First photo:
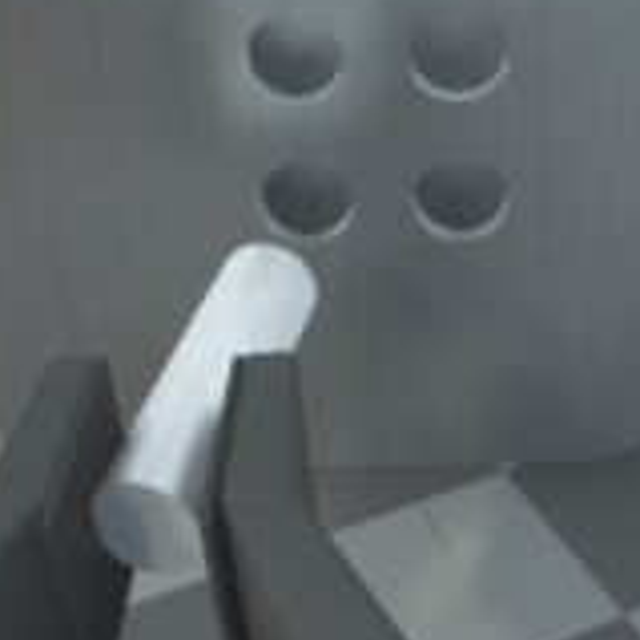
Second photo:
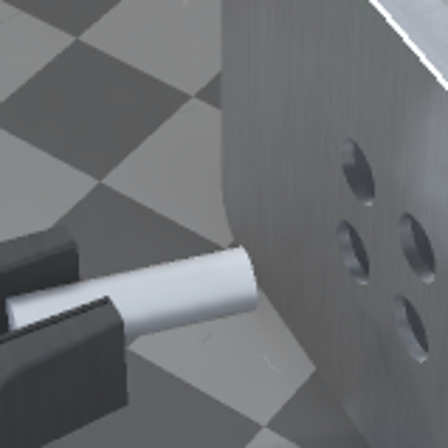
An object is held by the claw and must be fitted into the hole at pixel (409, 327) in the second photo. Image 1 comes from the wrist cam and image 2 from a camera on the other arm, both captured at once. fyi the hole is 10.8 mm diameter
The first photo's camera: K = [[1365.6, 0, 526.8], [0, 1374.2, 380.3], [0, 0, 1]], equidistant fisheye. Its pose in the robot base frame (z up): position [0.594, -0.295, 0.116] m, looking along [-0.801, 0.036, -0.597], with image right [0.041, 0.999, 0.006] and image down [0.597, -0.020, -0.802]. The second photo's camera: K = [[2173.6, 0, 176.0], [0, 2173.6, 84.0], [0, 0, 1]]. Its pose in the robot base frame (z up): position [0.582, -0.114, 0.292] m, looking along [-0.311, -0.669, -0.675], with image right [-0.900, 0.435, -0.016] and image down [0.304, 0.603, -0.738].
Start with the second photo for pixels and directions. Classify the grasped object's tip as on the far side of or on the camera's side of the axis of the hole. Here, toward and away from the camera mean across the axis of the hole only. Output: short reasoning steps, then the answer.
The second photo: tip at [247, 278], hole at [409, 327]
The first photo: tip at [268, 286], hole at [460, 199]
Let g be the gap along the axis, d the offset away from the second photo's camera, and s the offset downward in the second photo
s ≈ -15.8 mm
In the second photo it looks 20.5 mm out along the axis: 0.93 g + 0.37 d + 0.01 s = 20.5
In the first photo it looks -19.9 mm across the axis (right is positive): -0.59 d + 0.8 s = -19.9
Solving: g = 17.3 mm, d = 12.3 mm
So: far side

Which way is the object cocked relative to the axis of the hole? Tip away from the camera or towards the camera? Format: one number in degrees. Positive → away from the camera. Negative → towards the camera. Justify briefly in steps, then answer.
If it were straight, the object would be seen about 72° from end-on
It's seen about 78° from end-on
Its rear end leans 78 - 72 = 6° away from the camera, so its tip points towards the camera
So: -6

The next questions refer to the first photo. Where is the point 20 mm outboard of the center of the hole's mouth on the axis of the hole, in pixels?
[460, 296]

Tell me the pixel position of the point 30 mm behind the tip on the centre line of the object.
[173, 472]

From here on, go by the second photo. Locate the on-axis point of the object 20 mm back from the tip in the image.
[123, 306]

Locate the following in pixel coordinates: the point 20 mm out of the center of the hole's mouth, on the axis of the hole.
[293, 373]

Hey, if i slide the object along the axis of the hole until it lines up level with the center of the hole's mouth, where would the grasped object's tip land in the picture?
[346, 242]

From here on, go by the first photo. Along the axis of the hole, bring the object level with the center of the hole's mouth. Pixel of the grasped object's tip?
[286, 203]
